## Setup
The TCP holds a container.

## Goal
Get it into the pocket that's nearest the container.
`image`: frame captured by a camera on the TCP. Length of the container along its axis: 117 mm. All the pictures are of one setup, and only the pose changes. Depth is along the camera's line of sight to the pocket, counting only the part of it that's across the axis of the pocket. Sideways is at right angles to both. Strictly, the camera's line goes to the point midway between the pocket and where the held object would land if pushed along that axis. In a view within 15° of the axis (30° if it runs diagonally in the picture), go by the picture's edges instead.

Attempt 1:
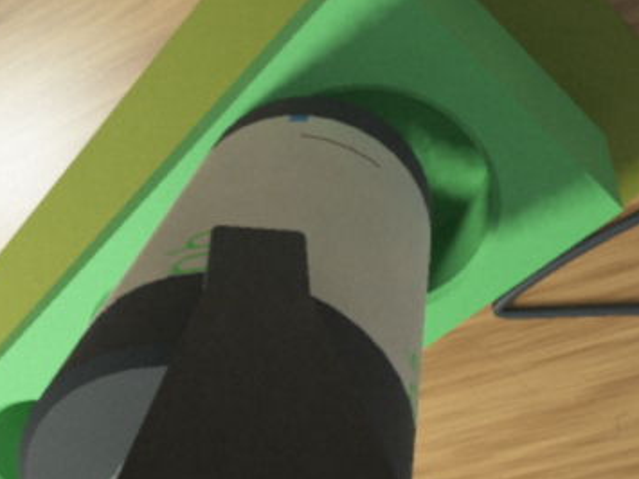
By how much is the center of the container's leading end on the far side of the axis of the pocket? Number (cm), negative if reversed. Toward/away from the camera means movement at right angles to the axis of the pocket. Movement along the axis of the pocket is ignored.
0.23
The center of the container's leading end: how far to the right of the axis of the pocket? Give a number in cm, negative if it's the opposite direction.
-1.24
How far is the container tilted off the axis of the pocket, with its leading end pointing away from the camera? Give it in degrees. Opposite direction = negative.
4.7
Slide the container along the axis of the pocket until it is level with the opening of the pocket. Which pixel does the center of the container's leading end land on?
(314, 204)

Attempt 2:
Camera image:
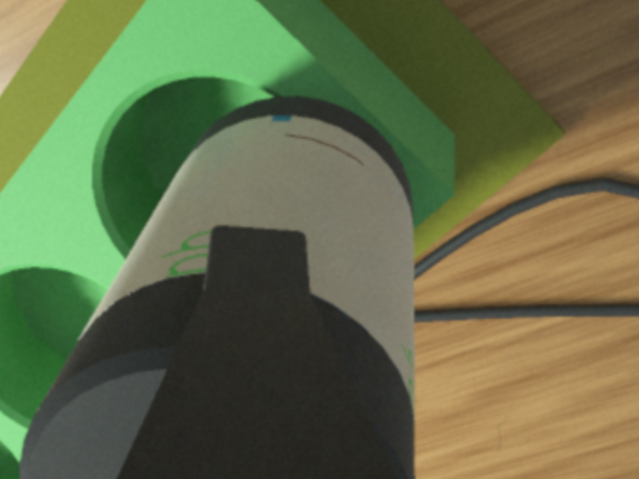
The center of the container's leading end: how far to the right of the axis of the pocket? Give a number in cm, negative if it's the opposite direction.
1.91
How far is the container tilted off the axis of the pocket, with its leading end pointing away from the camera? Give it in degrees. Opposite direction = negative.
0.9
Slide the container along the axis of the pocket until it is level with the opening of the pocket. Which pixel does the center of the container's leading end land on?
(295, 206)

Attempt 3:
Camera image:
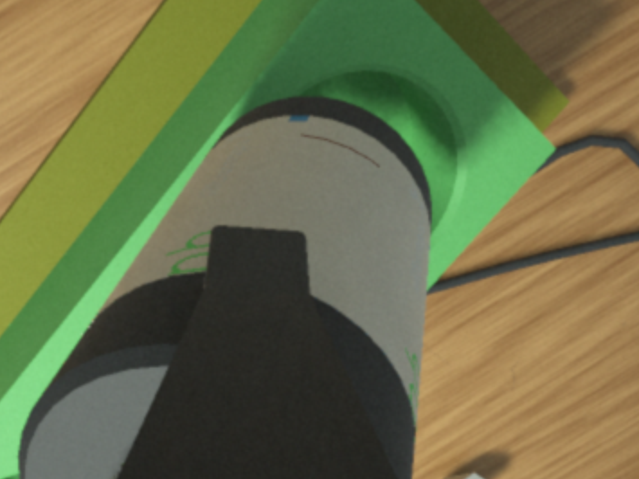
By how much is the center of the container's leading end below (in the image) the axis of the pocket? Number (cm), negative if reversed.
-0.21
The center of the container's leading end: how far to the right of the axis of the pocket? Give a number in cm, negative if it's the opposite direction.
-1.93
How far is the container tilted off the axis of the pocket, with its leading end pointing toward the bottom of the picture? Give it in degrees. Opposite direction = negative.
-4.4
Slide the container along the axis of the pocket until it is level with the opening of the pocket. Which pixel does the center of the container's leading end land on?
(290, 182)

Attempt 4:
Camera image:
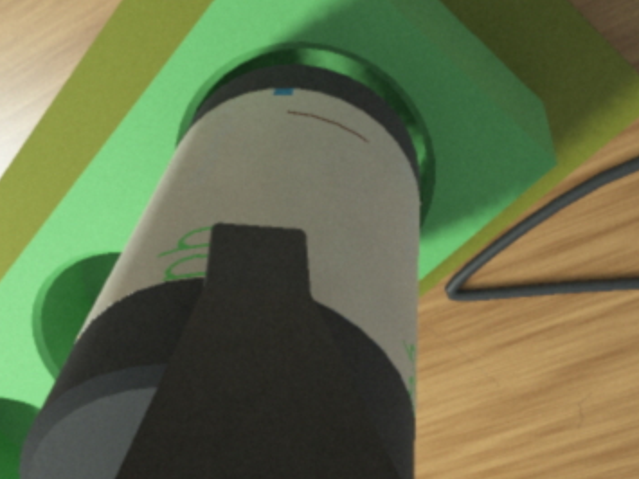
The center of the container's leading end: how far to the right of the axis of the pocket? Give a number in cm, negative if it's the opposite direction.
-0.05
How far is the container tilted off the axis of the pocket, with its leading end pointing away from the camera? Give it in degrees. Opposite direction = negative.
-2.8
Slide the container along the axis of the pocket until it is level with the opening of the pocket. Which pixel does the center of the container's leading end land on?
(300, 175)

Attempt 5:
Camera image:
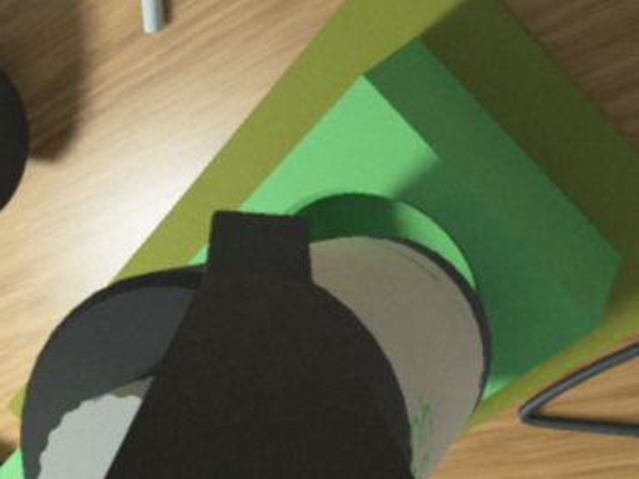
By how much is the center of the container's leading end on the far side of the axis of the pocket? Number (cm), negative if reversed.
0.07
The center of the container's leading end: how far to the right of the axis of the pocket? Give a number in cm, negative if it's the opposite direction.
0.97
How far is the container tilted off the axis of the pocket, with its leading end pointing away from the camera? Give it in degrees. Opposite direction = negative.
19.4
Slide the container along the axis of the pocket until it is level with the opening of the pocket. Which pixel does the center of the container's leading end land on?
(393, 324)

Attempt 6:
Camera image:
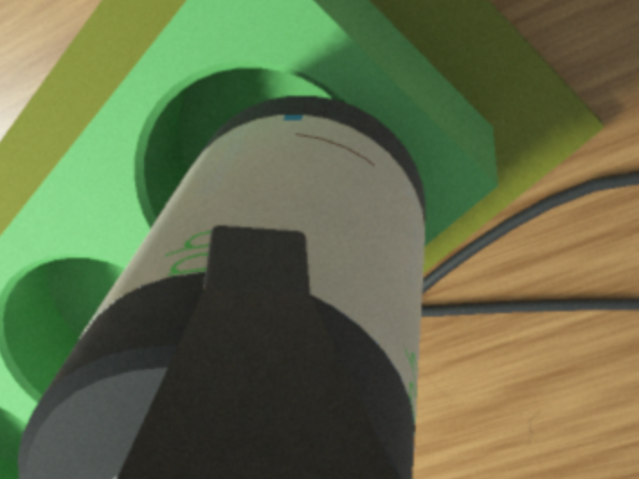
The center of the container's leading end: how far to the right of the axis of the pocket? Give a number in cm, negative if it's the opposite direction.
1.35
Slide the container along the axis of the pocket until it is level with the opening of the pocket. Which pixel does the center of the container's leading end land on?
(310, 200)

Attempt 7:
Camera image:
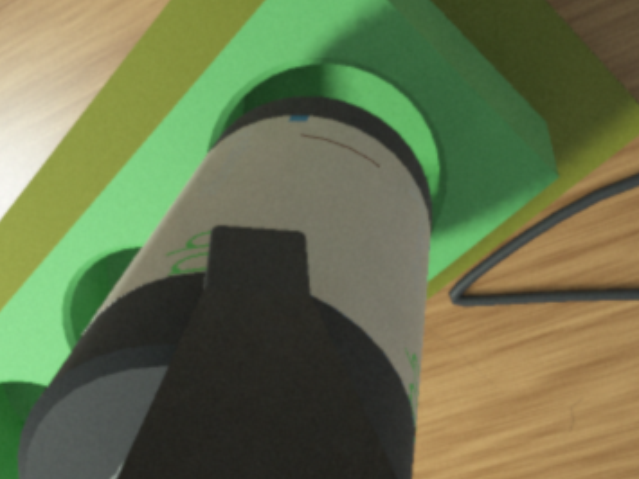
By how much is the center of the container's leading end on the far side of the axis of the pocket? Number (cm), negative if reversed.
0.00
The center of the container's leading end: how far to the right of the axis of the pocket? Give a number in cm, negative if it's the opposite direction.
0.00
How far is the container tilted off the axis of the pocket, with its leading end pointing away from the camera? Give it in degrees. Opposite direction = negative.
0.0
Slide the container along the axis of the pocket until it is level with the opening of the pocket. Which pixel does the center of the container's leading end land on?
(323, 180)
